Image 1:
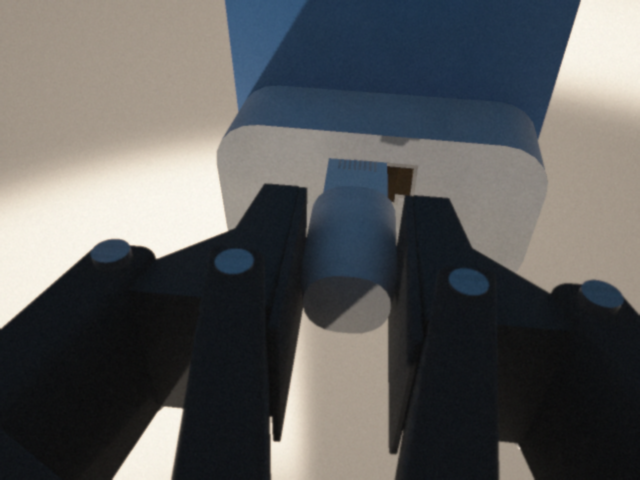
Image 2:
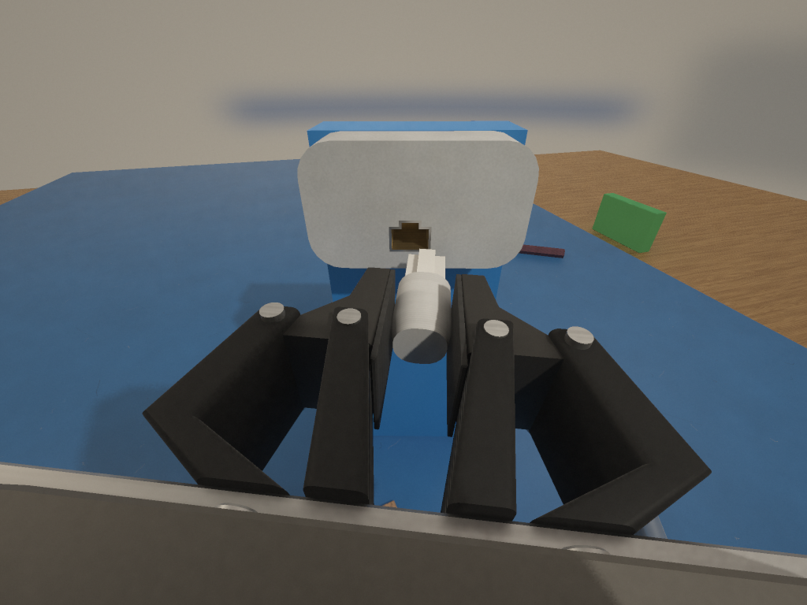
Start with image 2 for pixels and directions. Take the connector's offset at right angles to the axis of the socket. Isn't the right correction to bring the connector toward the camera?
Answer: Yes
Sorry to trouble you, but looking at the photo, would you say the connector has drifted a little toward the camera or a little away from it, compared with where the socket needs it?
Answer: away
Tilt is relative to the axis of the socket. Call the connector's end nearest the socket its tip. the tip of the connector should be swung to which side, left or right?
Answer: left
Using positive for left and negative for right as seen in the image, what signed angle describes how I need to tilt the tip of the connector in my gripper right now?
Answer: 5°
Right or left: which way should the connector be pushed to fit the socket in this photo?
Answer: It should be pushed to the left.
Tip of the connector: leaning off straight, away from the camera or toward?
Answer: Toward
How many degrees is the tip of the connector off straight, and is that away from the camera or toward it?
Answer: 3°, toward the camera
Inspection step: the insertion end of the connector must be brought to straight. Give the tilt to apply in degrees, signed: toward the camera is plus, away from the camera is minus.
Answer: -3°
